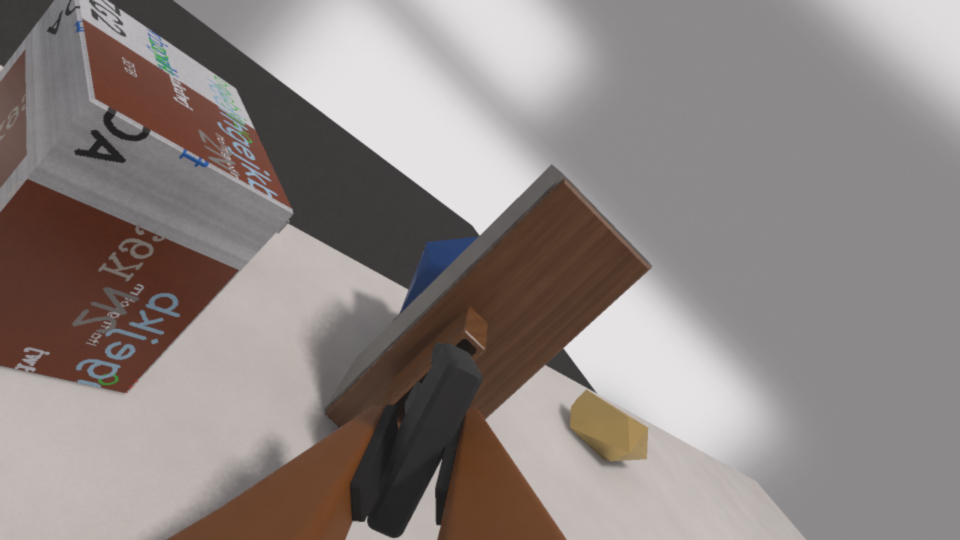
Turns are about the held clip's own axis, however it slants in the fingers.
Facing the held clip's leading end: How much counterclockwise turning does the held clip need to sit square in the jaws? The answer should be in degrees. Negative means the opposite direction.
-27
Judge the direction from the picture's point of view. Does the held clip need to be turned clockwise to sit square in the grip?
no
